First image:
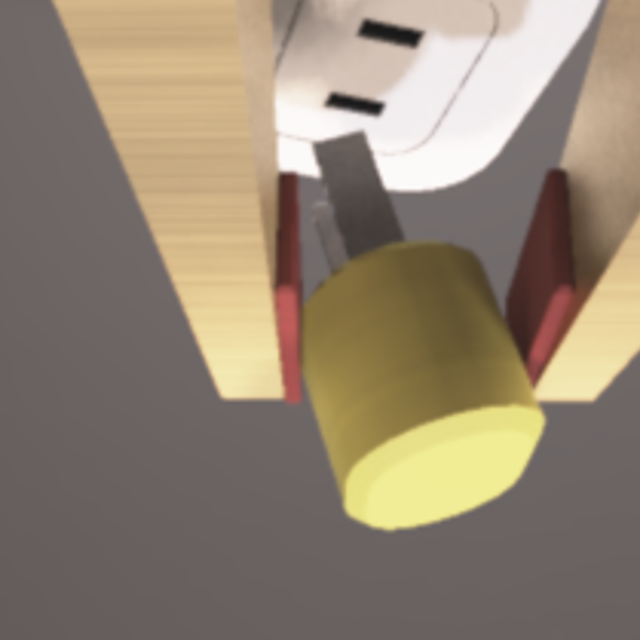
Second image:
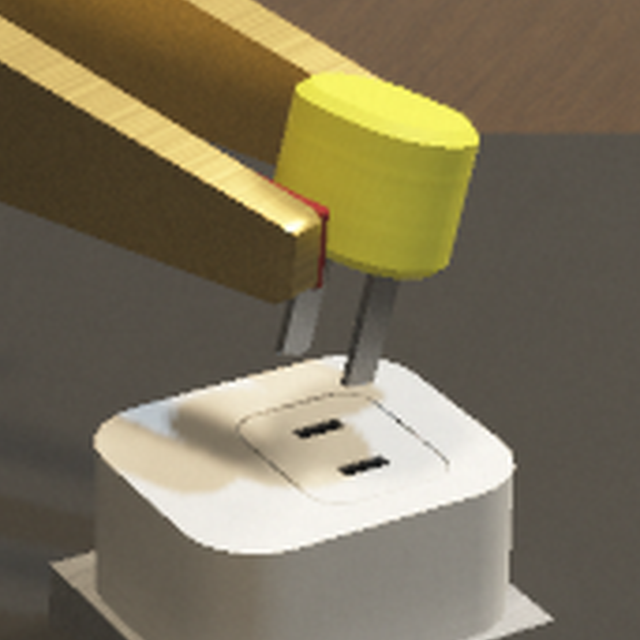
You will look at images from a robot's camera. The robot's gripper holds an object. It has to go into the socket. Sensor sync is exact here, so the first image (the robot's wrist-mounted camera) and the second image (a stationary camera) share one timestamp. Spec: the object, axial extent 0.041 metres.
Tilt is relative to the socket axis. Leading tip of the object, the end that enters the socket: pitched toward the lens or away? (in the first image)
Toward the lens
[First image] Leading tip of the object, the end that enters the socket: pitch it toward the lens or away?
Away
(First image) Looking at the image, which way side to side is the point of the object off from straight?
Left
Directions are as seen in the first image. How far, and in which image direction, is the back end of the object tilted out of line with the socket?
15° to the right
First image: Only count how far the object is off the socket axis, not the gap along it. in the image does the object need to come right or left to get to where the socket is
right
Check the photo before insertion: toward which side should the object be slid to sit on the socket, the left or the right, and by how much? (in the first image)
The right, 4.8 mm
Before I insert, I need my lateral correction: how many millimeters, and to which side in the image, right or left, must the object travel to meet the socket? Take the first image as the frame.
4.8 mm, right
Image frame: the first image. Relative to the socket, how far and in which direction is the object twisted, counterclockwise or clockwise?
It's twisted 18° counterclockwise.
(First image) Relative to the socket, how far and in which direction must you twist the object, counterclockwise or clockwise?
Twist it 18° clockwise.
